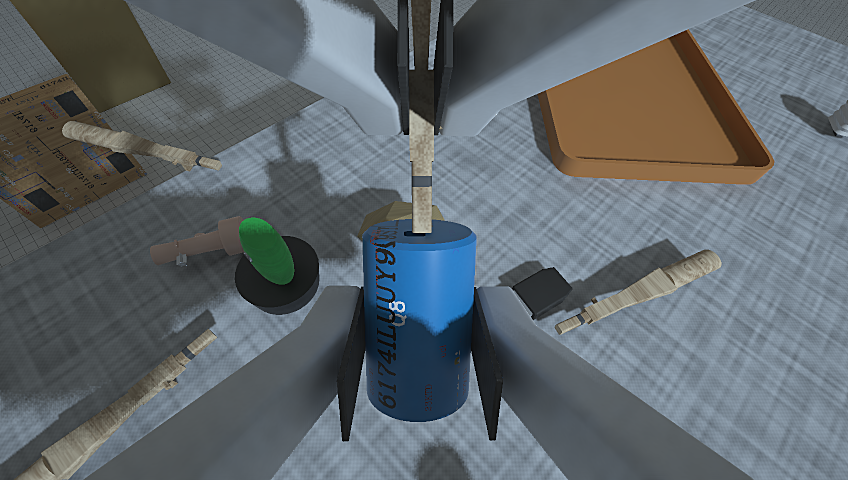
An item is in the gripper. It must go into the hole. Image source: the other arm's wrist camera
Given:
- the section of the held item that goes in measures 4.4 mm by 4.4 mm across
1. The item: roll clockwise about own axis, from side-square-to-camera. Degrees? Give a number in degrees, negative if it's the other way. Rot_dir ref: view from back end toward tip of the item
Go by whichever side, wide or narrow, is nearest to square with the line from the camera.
-1
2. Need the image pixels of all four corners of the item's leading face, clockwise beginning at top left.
[412, 230], [431, 230], [431, 233], [411, 233]
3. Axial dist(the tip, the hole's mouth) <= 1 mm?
Yes
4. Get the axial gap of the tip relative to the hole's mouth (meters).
0.0004
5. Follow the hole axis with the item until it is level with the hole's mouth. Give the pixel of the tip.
[421, 233]
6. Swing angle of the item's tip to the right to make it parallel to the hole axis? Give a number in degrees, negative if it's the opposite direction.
-1
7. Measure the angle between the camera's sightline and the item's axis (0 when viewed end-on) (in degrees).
82
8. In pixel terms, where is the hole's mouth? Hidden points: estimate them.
[414, 233]
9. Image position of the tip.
[421, 231]
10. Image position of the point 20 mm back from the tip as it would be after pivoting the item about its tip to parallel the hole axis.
[422, 140]
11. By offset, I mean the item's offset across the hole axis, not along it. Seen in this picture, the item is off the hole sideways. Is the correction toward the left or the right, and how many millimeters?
Toward the left, 1.6 mm
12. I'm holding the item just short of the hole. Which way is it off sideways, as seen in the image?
Right.
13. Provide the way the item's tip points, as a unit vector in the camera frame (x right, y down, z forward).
[0.00, 0.99, 0.16]
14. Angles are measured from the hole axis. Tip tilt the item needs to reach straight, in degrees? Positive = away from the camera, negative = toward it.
+6°
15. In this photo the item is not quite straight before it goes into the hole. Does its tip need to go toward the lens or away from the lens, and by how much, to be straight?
Away from the lens, 6°
